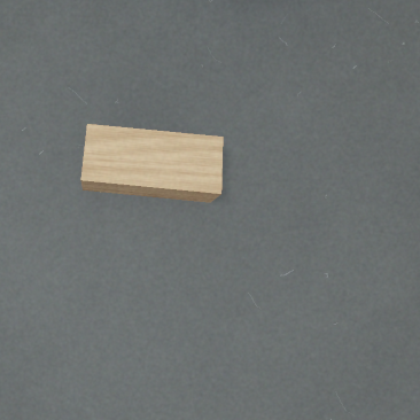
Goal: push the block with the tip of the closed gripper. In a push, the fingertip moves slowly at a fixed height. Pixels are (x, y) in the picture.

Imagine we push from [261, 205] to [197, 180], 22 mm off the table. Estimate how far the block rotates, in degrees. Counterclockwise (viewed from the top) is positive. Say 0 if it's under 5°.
0
